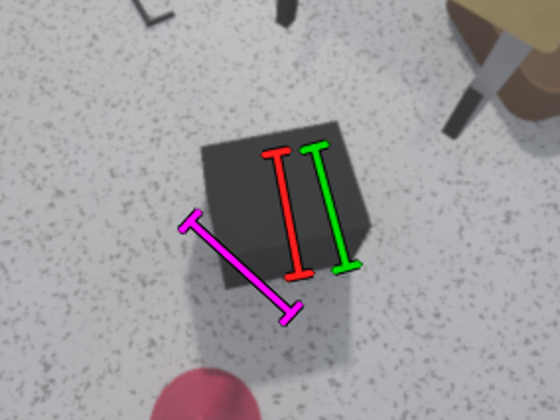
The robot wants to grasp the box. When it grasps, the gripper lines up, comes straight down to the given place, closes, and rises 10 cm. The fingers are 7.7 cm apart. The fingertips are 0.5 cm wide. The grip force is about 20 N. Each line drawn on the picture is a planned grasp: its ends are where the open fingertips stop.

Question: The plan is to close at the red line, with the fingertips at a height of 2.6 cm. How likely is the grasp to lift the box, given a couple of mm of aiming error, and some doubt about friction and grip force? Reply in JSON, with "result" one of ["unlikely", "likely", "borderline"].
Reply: {"result": "likely"}
